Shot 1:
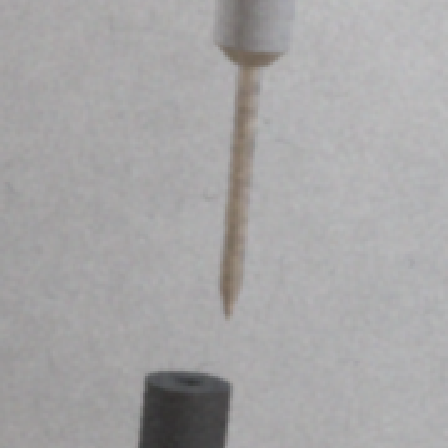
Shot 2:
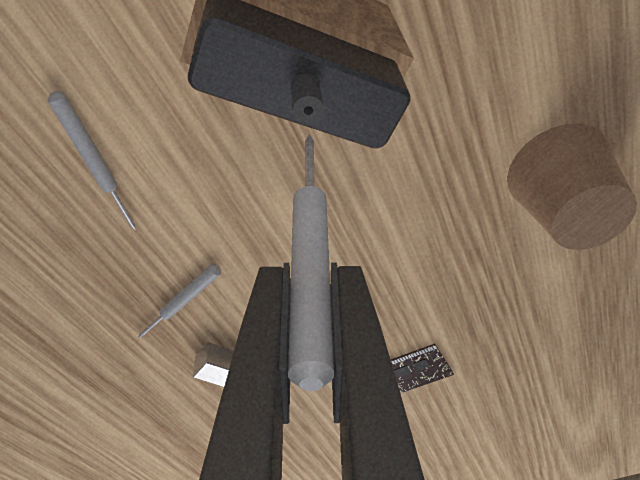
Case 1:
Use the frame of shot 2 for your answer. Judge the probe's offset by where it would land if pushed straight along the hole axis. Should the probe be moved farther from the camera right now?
No
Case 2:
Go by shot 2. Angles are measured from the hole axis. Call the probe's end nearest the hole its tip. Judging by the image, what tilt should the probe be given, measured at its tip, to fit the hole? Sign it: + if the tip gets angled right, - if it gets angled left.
-4°
